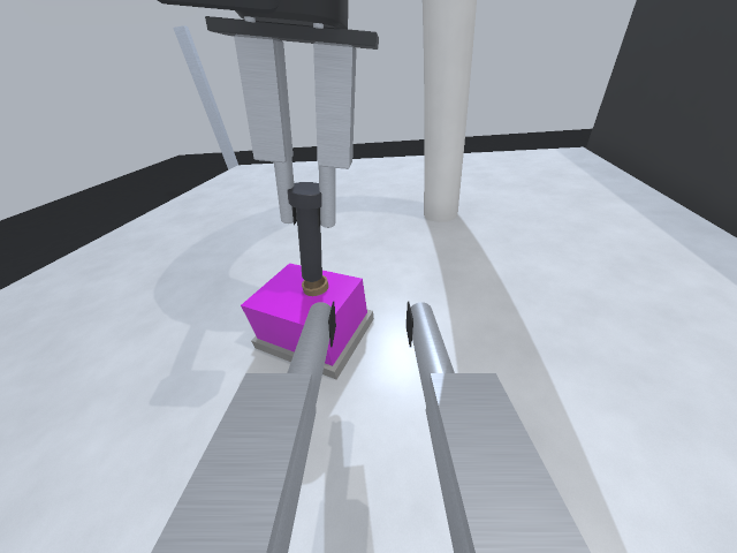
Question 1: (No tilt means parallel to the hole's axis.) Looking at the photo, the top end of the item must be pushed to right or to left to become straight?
left
